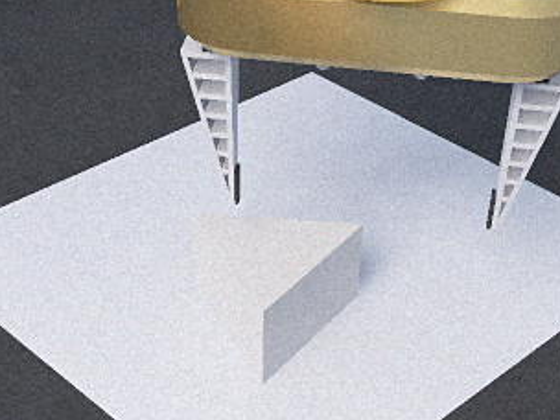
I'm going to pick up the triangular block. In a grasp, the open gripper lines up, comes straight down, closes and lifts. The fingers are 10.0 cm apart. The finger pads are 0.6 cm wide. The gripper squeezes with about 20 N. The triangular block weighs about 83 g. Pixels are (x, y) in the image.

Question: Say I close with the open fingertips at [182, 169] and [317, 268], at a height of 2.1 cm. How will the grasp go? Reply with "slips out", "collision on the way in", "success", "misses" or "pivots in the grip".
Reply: collision on the way in
